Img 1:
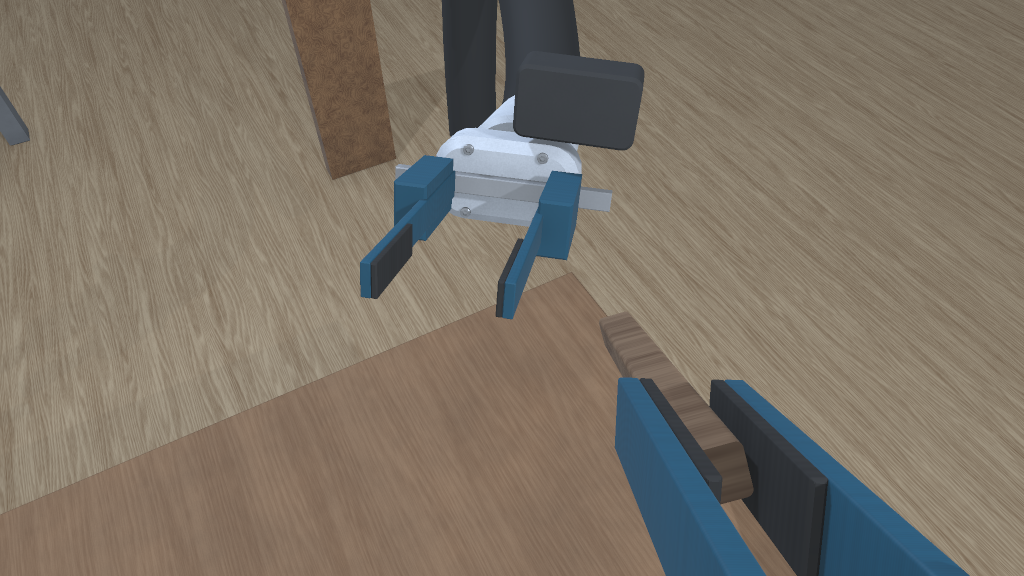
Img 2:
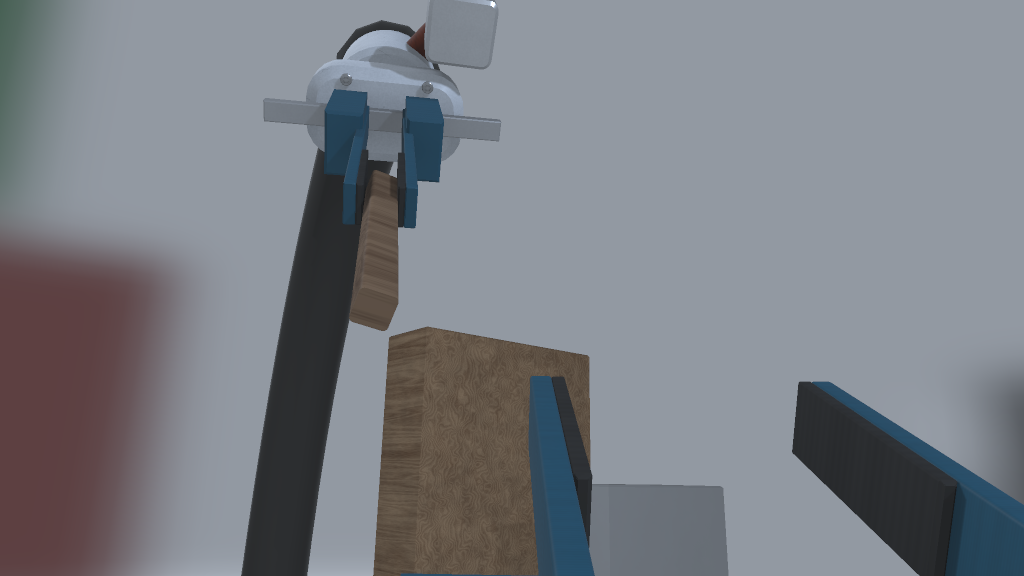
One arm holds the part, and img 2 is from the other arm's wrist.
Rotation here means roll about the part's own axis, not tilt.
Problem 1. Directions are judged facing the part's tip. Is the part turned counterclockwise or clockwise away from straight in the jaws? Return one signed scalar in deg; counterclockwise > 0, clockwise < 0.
-17

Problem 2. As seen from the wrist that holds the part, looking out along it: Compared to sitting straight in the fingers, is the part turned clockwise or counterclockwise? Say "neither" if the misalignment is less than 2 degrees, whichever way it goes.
Counterclockwise

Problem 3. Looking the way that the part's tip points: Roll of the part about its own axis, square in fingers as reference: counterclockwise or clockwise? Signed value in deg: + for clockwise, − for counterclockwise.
-17
